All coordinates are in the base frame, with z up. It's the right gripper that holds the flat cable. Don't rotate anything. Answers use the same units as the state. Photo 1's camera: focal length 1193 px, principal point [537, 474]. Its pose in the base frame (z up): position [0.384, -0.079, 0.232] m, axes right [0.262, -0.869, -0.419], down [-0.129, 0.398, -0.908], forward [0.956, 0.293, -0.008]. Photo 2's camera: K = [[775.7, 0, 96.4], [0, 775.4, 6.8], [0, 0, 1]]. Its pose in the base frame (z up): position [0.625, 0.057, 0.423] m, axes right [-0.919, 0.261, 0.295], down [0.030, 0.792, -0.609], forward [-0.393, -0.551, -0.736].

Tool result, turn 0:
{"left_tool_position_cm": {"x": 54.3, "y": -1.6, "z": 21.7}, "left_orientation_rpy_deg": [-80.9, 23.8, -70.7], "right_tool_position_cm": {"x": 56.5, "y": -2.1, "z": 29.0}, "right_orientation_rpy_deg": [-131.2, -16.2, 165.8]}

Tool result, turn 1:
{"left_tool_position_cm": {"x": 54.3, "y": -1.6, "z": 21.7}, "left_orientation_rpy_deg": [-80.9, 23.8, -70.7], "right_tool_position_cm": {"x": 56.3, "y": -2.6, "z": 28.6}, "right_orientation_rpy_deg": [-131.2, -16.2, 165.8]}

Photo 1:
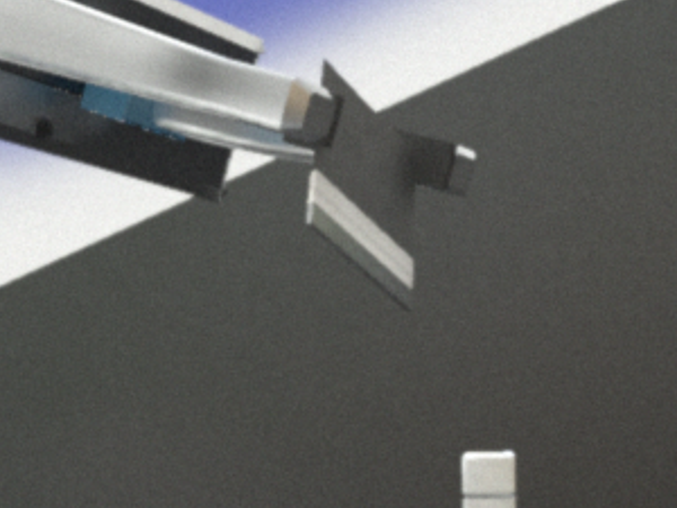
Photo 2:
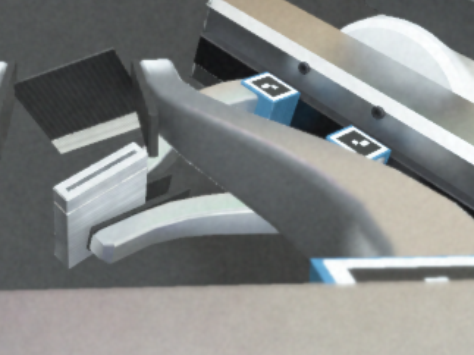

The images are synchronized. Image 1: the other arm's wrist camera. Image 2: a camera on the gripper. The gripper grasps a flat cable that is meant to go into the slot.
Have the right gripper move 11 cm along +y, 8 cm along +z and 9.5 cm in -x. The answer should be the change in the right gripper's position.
{"x": -9.5, "y": 11.0, "z": 8.0}
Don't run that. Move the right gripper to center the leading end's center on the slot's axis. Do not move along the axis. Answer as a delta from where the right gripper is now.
{"x": -0.5, "y": -2.0, "z": -0.7}
